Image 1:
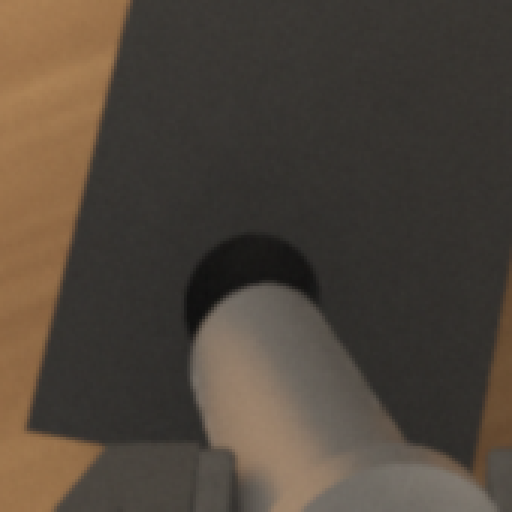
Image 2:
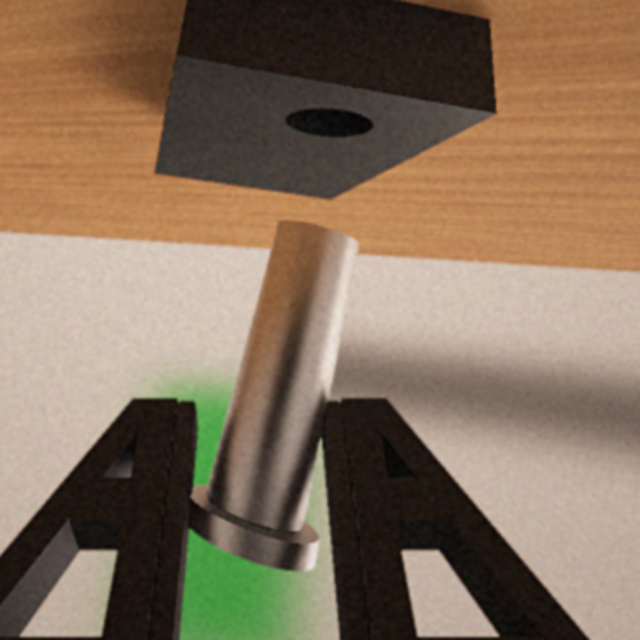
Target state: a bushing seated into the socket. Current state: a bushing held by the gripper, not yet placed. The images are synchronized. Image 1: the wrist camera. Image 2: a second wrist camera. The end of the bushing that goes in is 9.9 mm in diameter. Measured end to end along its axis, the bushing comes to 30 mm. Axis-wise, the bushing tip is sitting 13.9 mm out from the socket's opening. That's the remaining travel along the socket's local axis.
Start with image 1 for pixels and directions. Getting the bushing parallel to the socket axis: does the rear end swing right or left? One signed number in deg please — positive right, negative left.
-10.0
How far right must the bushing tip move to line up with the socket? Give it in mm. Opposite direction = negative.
-1
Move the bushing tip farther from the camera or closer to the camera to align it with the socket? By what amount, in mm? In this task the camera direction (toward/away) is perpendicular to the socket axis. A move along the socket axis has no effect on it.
farther, 1 mm
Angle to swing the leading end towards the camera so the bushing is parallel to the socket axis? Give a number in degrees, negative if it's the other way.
-2.9
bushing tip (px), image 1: (261, 358)
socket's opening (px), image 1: (252, 304)
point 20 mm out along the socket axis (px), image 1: (254, 403)
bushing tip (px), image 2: (317, 234)
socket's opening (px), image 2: (329, 123)
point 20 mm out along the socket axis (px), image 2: (319, 289)
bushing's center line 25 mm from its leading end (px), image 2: (260, 479)
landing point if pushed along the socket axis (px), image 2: (324, 124)
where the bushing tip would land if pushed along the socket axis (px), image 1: (259, 297)
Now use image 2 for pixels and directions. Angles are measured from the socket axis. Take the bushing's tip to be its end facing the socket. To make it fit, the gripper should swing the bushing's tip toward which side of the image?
Left
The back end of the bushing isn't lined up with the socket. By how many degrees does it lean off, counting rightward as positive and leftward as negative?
-9.9°
